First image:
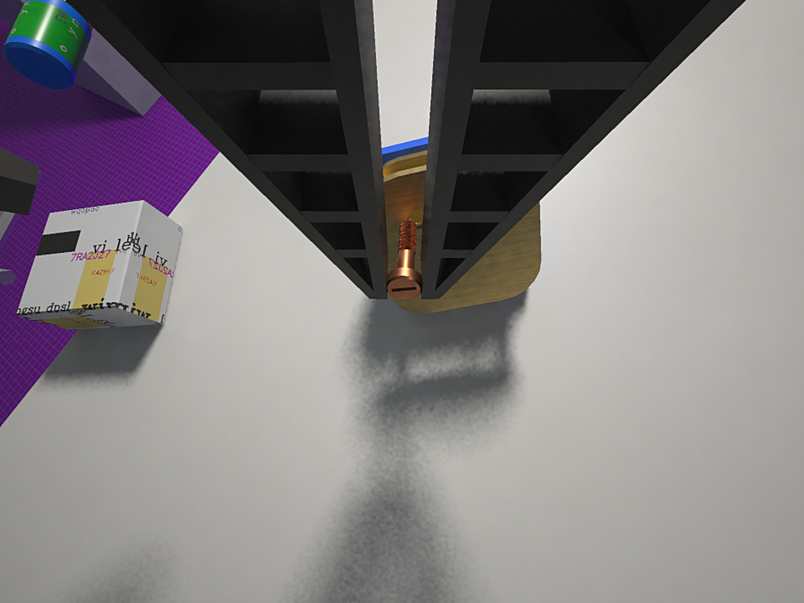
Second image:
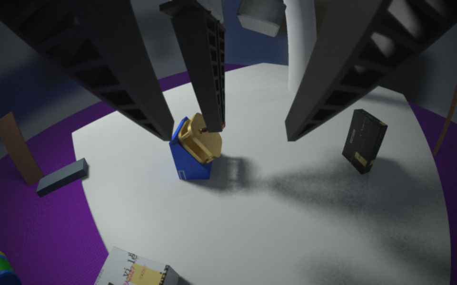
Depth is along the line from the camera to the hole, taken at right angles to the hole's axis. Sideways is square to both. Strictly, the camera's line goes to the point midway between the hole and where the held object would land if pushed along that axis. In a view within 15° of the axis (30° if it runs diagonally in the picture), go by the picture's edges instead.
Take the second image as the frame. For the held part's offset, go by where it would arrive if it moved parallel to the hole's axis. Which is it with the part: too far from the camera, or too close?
Too close to the camera, 2.7 mm.
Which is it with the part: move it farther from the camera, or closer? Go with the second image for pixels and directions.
Move it farther from the camera, 2.7 mm.
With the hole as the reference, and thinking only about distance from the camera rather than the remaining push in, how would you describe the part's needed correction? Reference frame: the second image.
Further from the camera
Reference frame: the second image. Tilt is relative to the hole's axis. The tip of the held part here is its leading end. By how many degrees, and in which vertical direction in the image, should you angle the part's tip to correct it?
16.4° down
